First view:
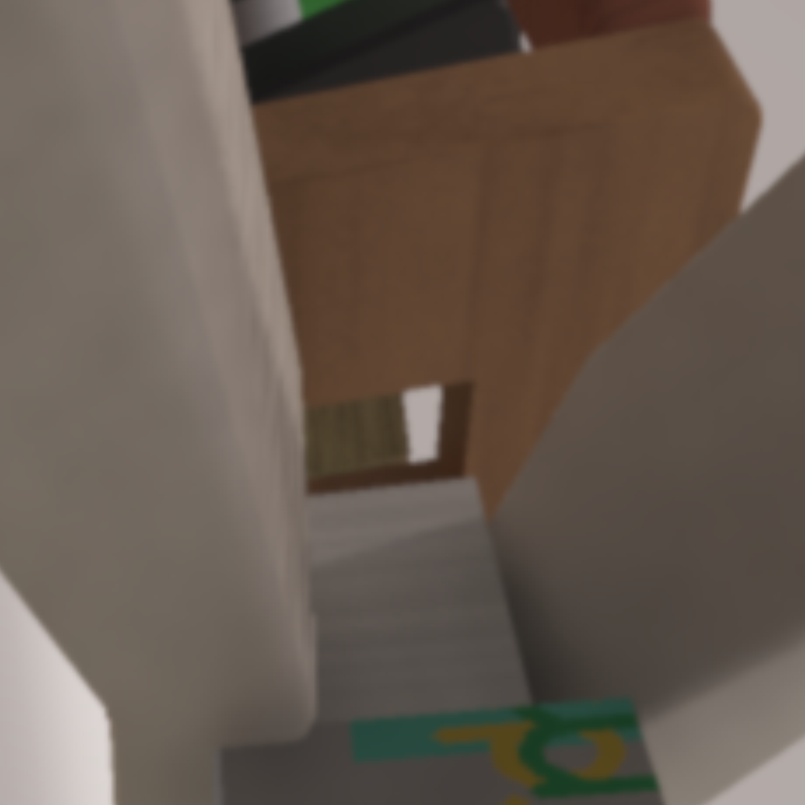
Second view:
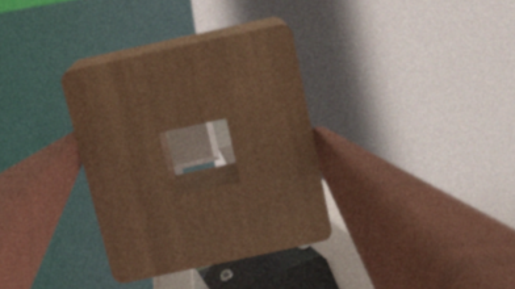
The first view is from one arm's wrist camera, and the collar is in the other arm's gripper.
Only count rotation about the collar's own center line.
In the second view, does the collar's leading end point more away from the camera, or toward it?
away
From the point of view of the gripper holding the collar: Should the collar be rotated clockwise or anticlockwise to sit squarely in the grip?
clockwise
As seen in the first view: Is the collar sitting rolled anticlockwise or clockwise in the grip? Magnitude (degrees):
12° clockwise
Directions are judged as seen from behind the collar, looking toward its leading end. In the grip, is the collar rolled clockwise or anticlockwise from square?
anticlockwise
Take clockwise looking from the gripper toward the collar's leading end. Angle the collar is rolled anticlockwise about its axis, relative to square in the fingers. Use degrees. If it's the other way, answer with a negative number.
+12
